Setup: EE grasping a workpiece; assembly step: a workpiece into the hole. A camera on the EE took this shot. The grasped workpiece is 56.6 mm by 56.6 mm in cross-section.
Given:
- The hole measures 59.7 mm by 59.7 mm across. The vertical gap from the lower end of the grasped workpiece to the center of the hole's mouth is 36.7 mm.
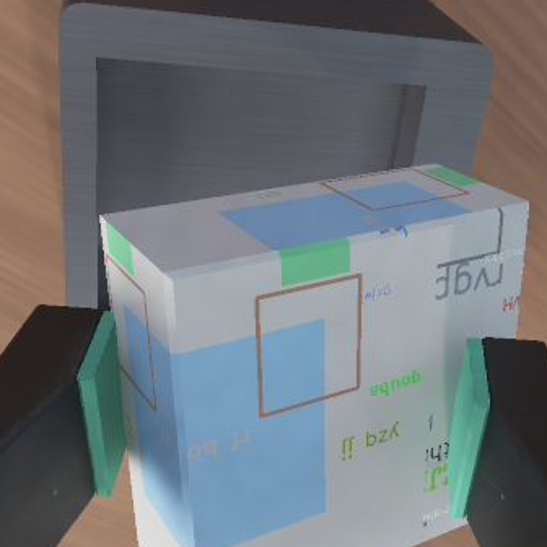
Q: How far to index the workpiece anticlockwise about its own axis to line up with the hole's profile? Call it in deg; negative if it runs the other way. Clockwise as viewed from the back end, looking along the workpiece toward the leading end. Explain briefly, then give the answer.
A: Across its leading end, its midline runs from [124, 391] to [420, 315]
Matched to the hole, that would run from [123, 378] to [419, 326]
So it's rolled about 5° anticlockwise
So: -5

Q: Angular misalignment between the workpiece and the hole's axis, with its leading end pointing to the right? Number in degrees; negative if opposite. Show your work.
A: Leading end at [286, 349]
20 mm back along its center line: [348, 402]
If it were straight, that would be at [309, 424]
The difference has a component of 44.3 px to the right
At about 6.72 px/mm, that's 44.3 / 6.72 = 6.6 mm
Its back end leans asin(6.6 / 20) = 19° that way, so its leading end points to the left
So: -19

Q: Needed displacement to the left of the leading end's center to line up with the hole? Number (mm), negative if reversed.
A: -1.7

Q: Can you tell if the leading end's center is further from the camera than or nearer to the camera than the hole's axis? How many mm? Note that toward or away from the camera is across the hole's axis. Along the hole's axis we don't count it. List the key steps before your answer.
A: Leading end at [286, 349], hole at [256, 223]
Gap along the axis ≈ 36.7 mm
Pushed straight in, it lands at [255, 248]
Its miss has a component of 24.0 px further from the camera
Scale that way ≈ 4.51 px/mm
Offset = 24.0 / 4.51 = 5.3 mm
So: Further, 5.3 mm

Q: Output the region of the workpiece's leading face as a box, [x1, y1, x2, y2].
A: [104, 167, 428, 536]

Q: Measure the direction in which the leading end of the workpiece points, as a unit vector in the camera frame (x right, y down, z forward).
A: [-0.55, -0.38, 0.74]

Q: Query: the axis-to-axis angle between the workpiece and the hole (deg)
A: 19 degrees
